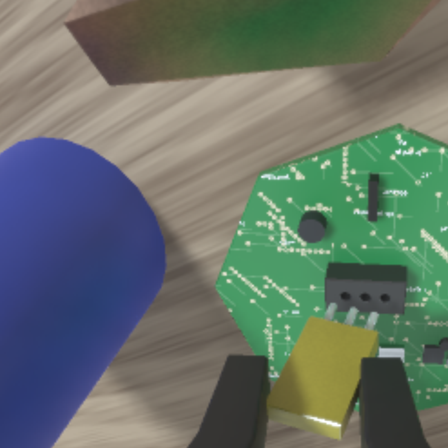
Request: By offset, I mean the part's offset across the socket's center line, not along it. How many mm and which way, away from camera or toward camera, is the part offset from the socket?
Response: 3.3 mm toward the camera.
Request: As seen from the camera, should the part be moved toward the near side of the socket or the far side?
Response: far
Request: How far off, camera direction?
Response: 3.3 mm too close to the camera.
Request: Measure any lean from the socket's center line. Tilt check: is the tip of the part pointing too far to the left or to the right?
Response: right
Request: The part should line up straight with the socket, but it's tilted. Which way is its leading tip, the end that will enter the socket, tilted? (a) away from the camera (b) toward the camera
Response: b
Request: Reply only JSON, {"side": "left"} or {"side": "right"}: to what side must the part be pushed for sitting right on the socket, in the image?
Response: {"side": "right"}
